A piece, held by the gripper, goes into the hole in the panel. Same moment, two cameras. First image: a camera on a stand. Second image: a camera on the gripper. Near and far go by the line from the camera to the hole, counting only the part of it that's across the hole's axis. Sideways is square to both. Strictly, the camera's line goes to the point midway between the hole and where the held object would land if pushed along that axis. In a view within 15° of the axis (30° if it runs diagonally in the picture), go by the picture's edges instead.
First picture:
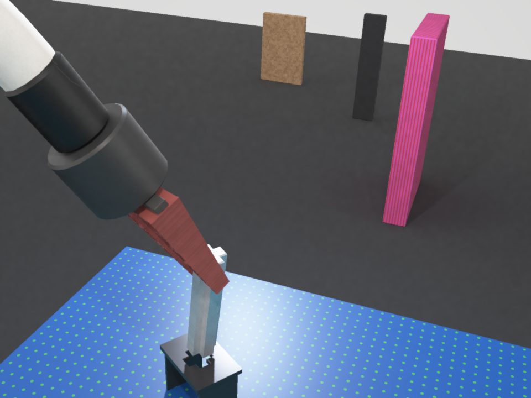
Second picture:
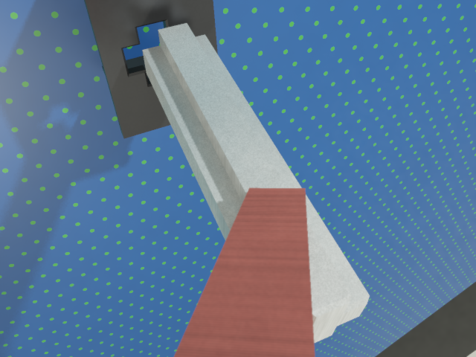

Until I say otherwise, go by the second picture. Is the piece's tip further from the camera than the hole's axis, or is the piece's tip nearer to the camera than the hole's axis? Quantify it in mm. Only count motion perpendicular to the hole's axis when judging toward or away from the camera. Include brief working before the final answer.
The second picture: tip at (174, 52), hole at (157, 54)
The first picture: tip at (201, 347), hole at (198, 357)
Let g be the gap along the axis, d the offset away from the second picture's camera, and s the offset to the right in the second picture
s ≈ 6.3 mm
In the second picture it looks 2.7 mm out along the axis: 0.51 g + 0.86 d - 0.03 s = 2.7
In the first picture it looks 9.0 mm out along the axis: 0.73 g - 0.42 d + 0.54 s = 9.0
Solving: g = 7.2 mm, d = -0.9 mm
Final answer: nearer, 0.9 mm
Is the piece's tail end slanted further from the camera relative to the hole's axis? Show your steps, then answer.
If it were straight, the piece would be seen about 31° from end-on
It's seen about 40° from end-on
Its tail end leans 40 - 31 = 9° further from the camera, so its tip points nearer to the camera
Final answer: yes
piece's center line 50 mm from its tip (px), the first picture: (205, 311)
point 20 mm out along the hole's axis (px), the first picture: (197, 341)
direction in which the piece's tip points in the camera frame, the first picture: [-0.13, 0.80, 0.59]
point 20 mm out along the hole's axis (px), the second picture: (172, 78)
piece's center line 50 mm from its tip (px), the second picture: (222, 139)
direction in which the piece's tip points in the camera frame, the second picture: [-0.40, -0.74, 0.55]
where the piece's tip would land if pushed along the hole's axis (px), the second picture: (169, 44)
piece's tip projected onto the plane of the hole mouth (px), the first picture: (201, 353)
